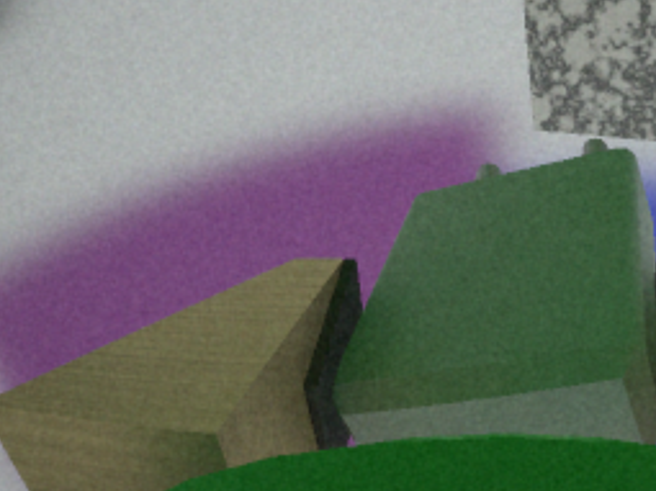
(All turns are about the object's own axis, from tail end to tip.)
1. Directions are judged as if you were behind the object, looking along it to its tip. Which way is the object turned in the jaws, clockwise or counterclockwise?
Counterclockwise

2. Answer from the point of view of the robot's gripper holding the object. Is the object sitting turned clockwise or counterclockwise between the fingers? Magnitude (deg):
18.1° counterclockwise
